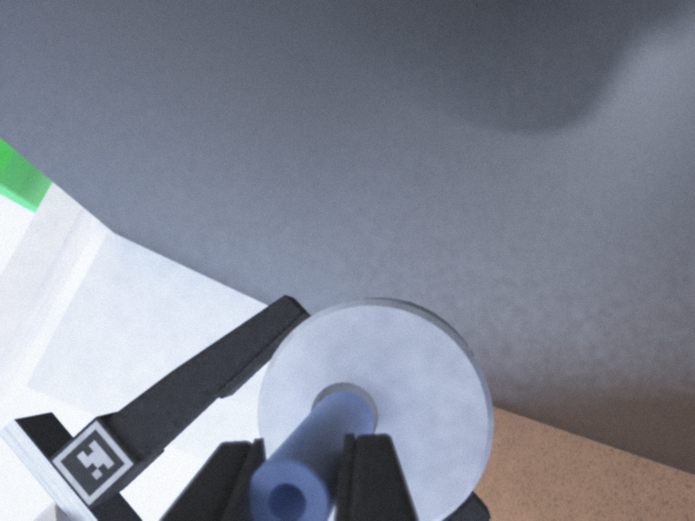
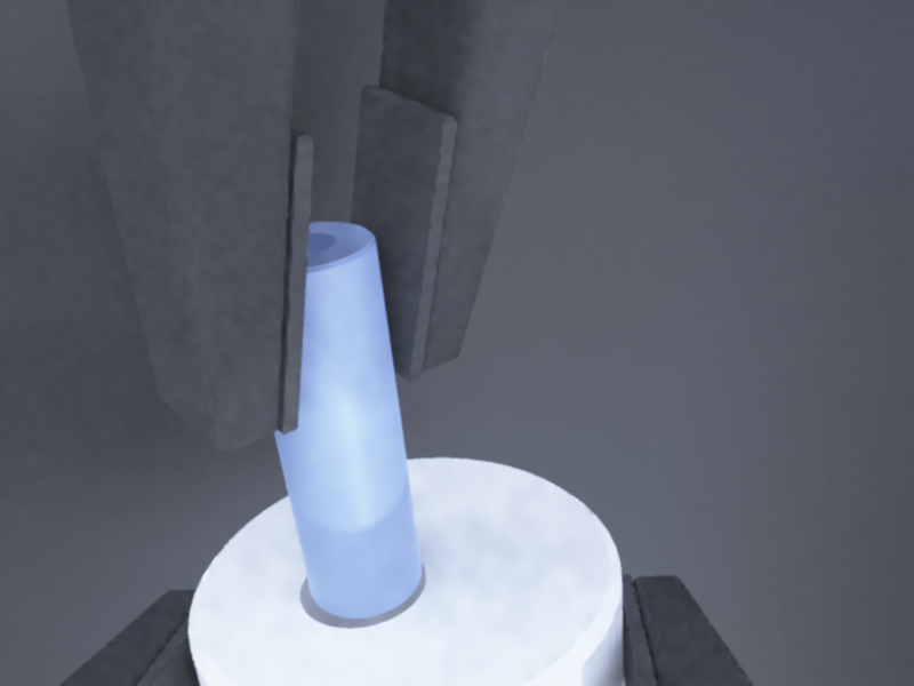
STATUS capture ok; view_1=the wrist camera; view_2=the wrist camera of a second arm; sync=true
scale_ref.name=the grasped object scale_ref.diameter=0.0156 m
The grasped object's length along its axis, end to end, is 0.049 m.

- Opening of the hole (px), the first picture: (344, 416)
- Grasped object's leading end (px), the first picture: (344, 421)
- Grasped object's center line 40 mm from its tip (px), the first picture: (301, 482)
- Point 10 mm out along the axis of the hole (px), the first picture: (337, 425)
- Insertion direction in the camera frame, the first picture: [0.14, 0.03, 0.99]
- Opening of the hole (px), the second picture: (363, 584)
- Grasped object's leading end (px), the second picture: (366, 575)
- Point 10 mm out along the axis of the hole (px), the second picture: (353, 524)
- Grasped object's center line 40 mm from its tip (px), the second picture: (318, 316)
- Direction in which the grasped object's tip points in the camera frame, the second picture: [0.09, 0.88, 0.46]
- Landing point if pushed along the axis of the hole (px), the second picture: (367, 585)
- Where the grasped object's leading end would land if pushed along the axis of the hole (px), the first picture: (344, 419)

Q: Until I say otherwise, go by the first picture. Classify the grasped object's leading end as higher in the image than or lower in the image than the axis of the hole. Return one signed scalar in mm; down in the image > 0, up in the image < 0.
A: +0.7

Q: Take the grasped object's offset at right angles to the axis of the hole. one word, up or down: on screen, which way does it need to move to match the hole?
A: up

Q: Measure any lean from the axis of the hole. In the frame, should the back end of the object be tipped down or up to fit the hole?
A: up

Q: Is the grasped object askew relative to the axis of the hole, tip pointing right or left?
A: Right

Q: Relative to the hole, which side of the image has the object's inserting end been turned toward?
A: Right
